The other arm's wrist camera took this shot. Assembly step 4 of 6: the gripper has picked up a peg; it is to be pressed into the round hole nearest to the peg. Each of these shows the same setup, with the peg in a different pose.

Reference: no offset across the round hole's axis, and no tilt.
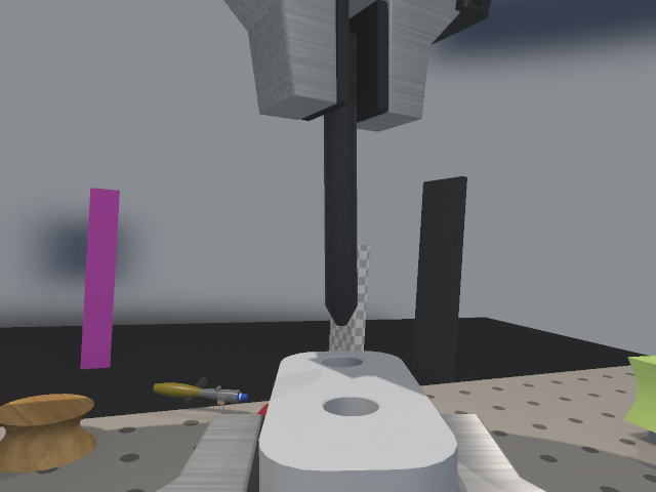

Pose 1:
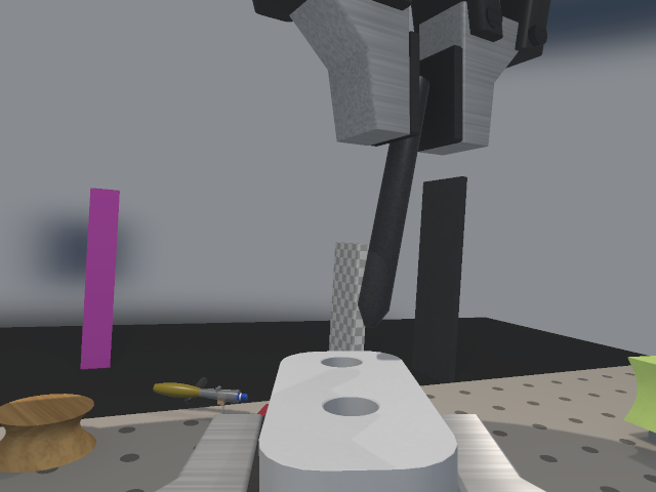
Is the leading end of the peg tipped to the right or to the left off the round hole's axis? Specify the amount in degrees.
11.5° left
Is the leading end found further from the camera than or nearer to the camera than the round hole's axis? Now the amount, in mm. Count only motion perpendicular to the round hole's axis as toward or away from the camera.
0.3 mm further
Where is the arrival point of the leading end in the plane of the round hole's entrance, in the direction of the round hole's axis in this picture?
(369, 361)

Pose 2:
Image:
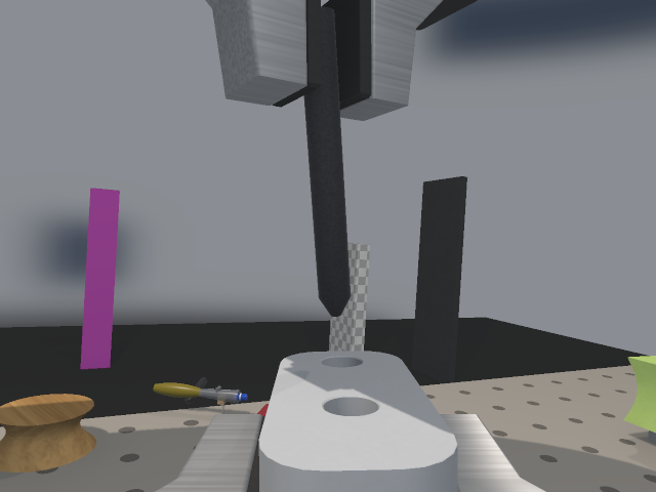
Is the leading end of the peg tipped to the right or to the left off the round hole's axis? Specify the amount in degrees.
3.1° right
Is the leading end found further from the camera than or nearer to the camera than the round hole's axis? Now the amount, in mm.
1.2 mm further
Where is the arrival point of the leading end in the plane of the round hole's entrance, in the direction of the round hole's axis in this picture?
(336, 359)

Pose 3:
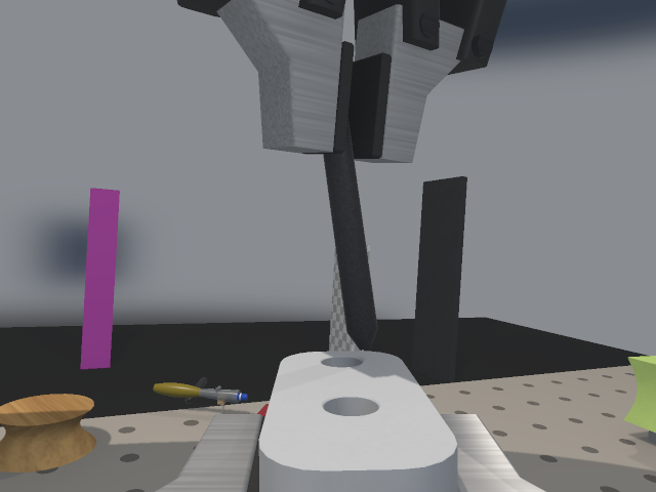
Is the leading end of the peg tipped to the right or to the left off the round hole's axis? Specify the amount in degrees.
7.4° right
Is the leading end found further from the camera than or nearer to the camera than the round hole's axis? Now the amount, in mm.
3.1 mm further
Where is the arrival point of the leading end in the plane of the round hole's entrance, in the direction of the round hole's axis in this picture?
(365, 356)

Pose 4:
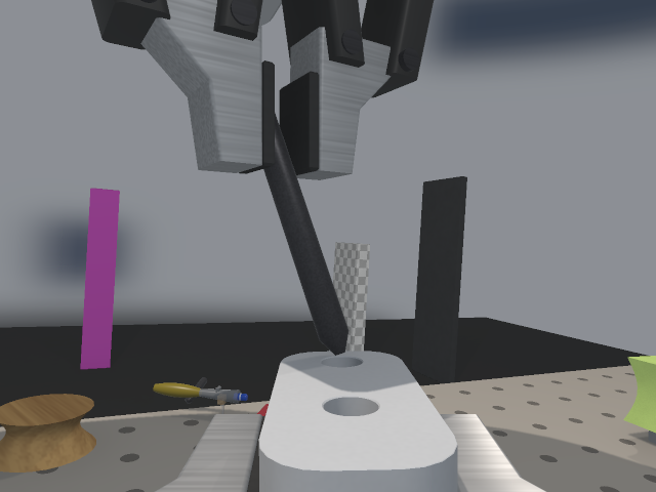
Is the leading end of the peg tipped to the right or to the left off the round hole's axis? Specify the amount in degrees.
18.5° right
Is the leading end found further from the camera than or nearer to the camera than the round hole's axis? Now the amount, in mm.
3.2 mm further
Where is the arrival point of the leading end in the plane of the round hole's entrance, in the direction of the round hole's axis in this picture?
(340, 356)

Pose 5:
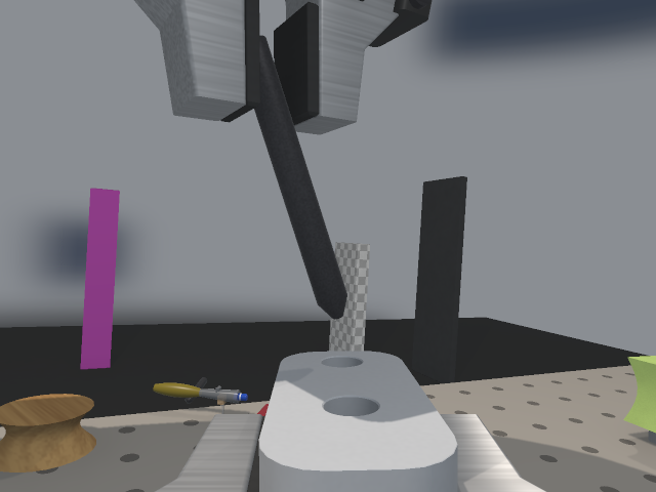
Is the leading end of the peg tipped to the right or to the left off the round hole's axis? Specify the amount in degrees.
17.1° right
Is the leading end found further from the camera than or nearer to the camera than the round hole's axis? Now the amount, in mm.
1.9 mm further
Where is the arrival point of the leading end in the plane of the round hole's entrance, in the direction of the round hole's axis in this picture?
(338, 358)

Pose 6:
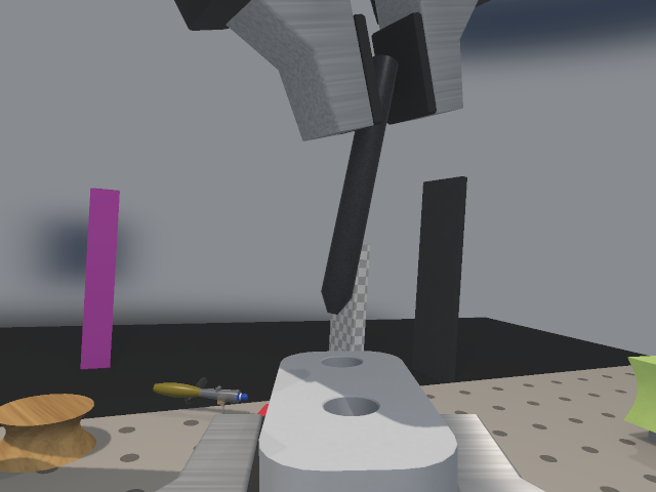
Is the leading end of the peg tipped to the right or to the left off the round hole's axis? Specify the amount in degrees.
12.0° left
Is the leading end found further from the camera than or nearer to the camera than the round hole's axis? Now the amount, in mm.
1.9 mm further
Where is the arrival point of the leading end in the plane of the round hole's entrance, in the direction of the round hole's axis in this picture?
(332, 358)

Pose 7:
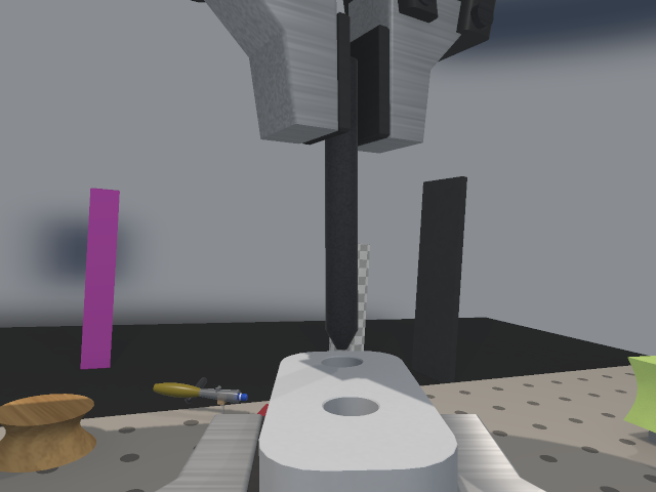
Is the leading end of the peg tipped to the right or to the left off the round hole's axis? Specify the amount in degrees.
0.2° left
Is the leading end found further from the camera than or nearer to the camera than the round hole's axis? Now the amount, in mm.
0.0 mm
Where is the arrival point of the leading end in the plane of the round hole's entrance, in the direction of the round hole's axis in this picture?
(341, 361)
